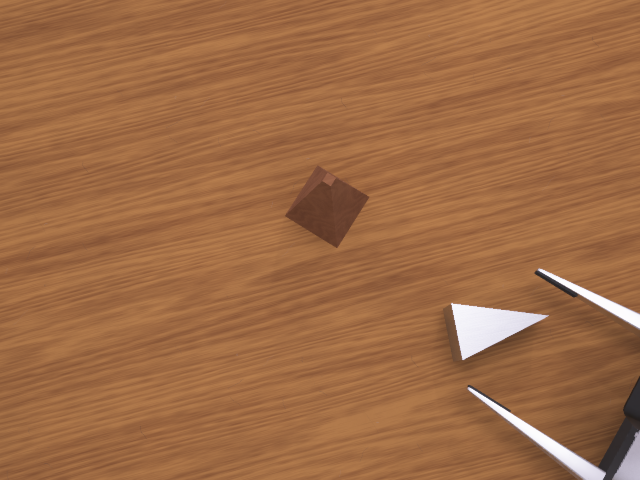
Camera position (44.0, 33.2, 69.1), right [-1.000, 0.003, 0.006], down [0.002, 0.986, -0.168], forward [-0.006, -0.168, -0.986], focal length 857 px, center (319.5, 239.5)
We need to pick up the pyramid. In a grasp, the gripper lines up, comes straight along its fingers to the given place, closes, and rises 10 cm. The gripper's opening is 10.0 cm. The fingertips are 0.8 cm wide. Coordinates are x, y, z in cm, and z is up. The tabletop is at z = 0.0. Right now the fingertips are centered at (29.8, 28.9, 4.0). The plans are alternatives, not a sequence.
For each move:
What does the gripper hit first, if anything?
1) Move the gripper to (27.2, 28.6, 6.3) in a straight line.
Nothing
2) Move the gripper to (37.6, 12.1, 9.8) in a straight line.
The triangular steel block
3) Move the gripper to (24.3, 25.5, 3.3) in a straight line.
Nothing
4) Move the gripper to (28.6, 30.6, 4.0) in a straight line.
Nothing
